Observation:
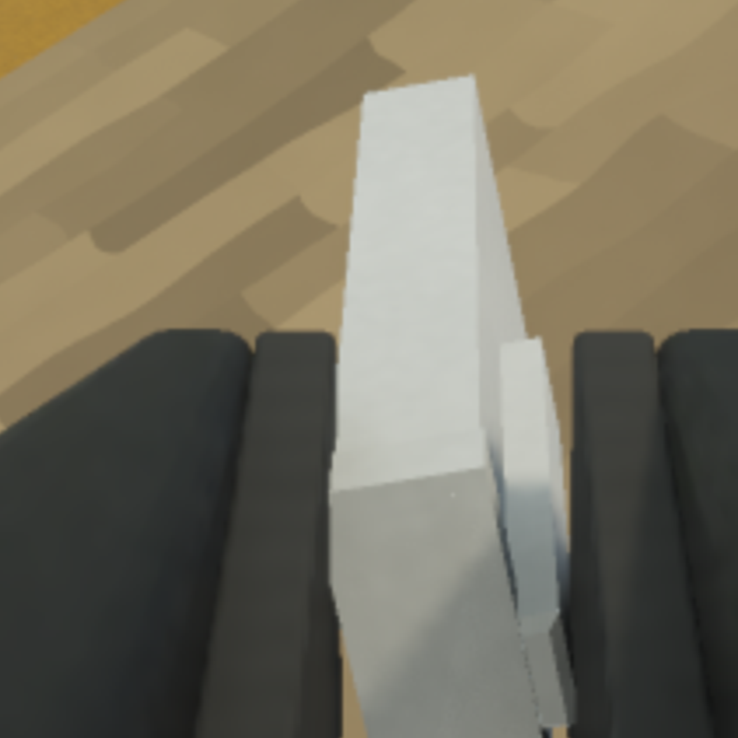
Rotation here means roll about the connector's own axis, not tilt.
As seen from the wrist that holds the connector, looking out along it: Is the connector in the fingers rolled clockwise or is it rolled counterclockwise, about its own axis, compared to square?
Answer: Counterclockwise

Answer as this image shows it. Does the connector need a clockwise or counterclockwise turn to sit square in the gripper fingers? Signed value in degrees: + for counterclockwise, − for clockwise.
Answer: -11

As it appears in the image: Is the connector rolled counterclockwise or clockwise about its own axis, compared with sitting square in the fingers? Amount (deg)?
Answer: Counterclockwise, 11°

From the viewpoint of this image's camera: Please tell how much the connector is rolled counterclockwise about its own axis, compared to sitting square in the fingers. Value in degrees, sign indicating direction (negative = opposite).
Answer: 11

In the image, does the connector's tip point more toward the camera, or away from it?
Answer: Away
